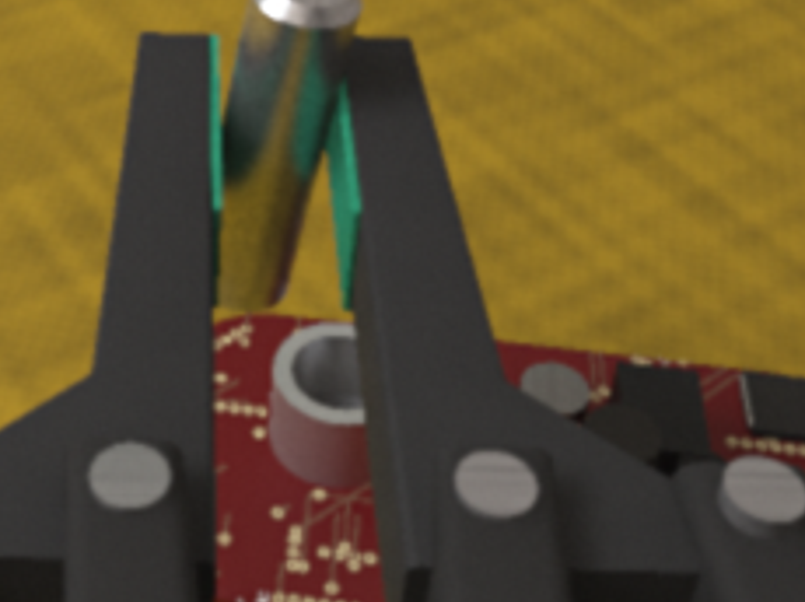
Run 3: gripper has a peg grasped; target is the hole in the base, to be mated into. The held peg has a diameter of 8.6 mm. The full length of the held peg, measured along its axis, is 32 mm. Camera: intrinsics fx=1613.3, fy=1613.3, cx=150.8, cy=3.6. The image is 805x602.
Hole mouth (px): (341, 371)
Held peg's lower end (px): (237, 284)
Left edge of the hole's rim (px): (291, 366)
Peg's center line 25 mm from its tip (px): (291, 57)
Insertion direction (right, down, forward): [0.00, 0.82, 0.57]
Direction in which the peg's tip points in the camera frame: [-0.14, 0.81, 0.57]
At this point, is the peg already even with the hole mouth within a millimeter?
No
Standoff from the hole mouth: 19.3 mm
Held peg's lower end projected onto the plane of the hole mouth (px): (230, 434)
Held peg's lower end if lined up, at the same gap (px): (356, 224)
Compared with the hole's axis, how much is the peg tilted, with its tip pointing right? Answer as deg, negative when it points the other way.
-8
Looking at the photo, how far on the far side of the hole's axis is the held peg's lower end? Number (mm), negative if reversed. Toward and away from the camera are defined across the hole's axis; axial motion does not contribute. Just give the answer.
-9.2
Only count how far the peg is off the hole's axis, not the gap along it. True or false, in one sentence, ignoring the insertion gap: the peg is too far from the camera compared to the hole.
False, it is not too far from the camera.
